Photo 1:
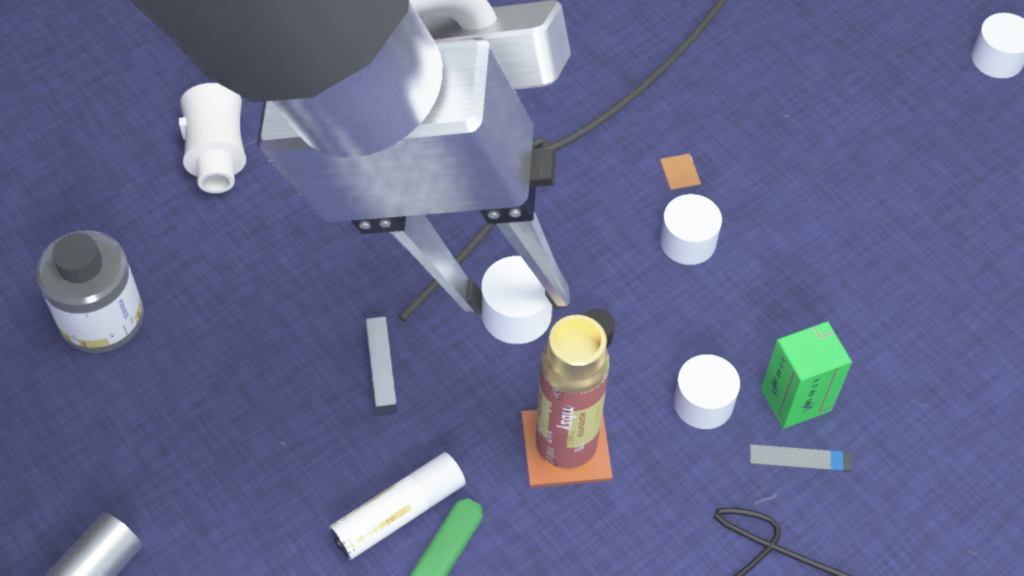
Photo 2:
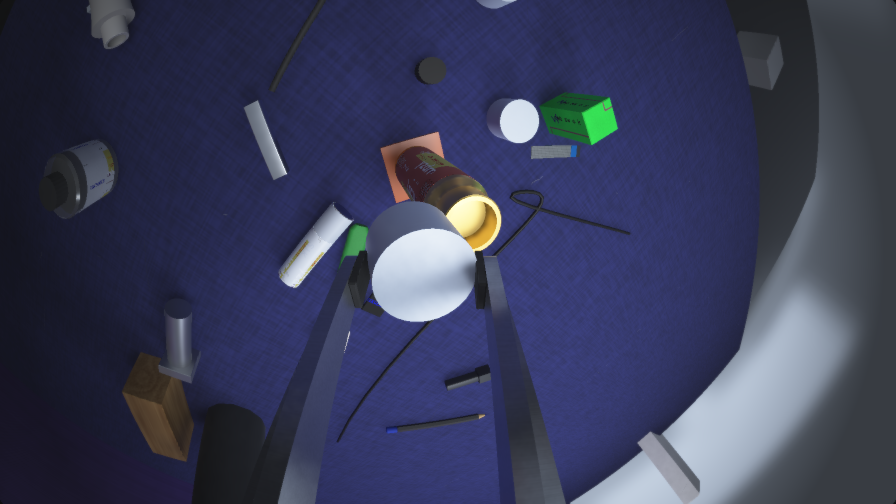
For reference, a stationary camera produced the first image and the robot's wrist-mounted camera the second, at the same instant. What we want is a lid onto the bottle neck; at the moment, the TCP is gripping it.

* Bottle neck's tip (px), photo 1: [577, 339]
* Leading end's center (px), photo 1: [516, 313]
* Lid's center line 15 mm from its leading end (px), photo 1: [517, 295]
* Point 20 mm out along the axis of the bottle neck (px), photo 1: [580, 315]
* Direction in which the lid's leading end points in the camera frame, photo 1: [-0.02, 0.53, 0.85]
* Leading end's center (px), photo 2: [410, 243]
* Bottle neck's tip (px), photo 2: [472, 225]
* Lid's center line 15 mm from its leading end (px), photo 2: [420, 266]
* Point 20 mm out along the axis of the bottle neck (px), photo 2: [494, 249]
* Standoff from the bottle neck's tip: 12.0 mm
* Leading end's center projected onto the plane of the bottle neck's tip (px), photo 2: [403, 229]
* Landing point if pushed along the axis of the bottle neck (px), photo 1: [516, 328]
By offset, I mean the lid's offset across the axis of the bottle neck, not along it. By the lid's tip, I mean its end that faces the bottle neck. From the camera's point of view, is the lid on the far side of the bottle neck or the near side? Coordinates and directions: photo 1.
The far side
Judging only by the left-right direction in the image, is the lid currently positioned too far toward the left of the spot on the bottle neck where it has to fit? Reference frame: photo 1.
Yes
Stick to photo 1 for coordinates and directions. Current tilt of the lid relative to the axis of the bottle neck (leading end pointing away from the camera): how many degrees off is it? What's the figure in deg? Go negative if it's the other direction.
0
